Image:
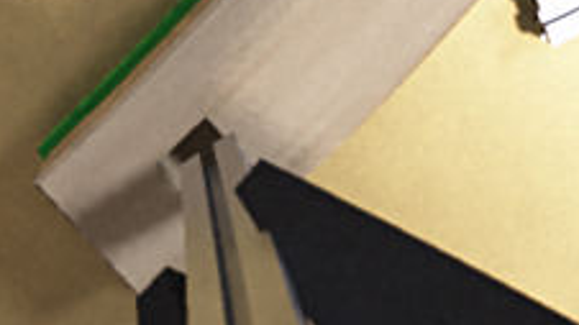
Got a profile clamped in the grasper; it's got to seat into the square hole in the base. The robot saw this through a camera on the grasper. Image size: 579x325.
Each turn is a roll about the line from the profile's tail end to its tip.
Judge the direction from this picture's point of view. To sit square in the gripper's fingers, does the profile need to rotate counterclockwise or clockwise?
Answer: Counterclockwise

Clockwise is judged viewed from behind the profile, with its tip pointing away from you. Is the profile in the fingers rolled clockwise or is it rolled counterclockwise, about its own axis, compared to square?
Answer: Clockwise

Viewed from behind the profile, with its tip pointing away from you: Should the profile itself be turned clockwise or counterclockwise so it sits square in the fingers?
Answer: Counterclockwise
